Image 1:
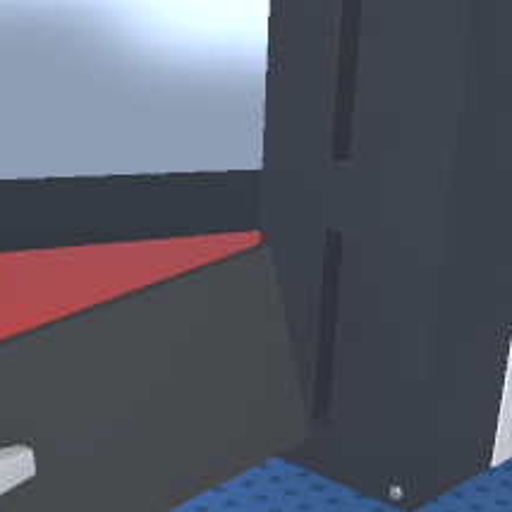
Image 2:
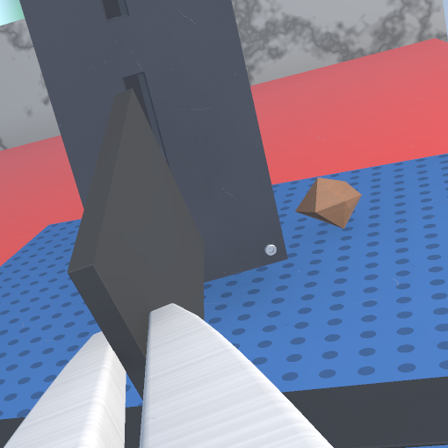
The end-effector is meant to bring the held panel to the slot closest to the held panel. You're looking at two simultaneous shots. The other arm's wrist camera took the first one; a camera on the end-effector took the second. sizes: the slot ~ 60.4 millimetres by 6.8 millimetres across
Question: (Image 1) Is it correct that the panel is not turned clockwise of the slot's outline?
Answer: Yes
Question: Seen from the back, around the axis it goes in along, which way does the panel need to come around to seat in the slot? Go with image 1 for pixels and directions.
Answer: Clockwise
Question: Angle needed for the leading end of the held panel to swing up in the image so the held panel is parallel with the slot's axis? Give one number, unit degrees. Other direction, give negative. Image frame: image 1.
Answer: -6
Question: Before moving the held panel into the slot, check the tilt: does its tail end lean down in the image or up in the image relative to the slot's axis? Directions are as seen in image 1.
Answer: Down
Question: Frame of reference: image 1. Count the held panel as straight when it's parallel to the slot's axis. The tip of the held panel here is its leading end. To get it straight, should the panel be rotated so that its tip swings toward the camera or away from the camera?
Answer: Away from the camera
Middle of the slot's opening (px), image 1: [325, 332]
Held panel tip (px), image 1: [286, 344]
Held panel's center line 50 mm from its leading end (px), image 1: [135, 411]
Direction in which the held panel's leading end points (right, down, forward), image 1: [0.78, -0.40, 0.48]
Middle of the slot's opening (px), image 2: [156, 162]
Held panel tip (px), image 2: [161, 172]
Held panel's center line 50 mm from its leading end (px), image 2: [153, 258]
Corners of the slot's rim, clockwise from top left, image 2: [123, 79], [143, 73], [187, 240], [169, 245]
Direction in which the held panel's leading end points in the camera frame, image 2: [0.09, -0.56, 0.83]
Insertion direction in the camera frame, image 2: [-0.05, -0.31, 0.95]
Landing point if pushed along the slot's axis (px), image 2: [156, 162]
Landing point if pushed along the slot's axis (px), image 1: [325, 332]
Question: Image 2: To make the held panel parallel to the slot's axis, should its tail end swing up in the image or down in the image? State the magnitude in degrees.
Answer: Up, 16 degrees
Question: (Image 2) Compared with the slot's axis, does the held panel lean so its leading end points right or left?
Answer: Right
